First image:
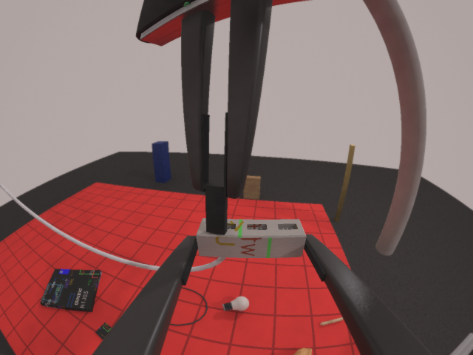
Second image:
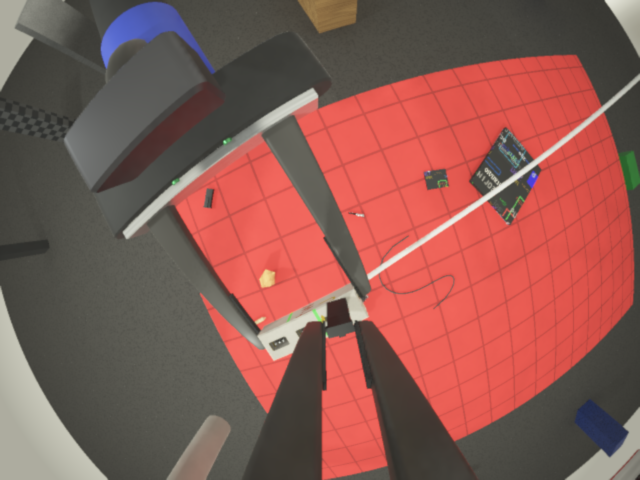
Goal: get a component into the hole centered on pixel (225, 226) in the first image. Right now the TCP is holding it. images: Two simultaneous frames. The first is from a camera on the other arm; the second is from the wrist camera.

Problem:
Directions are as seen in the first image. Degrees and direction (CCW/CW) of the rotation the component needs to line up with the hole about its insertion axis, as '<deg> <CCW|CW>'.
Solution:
12 CCW
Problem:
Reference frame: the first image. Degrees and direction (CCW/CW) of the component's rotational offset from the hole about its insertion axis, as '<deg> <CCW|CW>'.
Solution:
12 CW
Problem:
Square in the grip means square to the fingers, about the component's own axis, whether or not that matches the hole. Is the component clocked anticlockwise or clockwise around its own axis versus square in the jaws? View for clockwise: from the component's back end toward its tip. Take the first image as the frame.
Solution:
Anticlockwise
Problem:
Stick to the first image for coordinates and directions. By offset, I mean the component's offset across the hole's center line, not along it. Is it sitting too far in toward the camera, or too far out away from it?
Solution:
Too far in toward the camera
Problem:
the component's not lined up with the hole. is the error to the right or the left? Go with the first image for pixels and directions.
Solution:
to the left
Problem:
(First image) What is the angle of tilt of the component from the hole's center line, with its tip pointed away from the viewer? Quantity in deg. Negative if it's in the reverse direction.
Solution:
-7
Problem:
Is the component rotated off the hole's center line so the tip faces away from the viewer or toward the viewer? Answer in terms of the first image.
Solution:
Toward
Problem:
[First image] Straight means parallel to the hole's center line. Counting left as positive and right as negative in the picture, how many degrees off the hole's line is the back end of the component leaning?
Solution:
-3°
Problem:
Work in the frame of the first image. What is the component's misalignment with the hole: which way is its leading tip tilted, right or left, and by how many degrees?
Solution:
Left, 3 degrees
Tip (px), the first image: [216, 231]
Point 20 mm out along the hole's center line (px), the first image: [224, 194]
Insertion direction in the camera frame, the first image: [0.01, 0.94, 0.34]
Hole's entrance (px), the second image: [335, 317]
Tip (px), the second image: [337, 303]
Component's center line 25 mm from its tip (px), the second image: [340, 328]
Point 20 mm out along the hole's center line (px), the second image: [336, 333]
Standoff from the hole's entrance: 1 mm
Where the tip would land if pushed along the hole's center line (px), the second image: [337, 303]
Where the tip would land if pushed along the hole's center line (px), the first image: [216, 232]
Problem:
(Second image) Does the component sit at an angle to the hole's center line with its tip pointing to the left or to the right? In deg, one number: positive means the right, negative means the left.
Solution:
-2
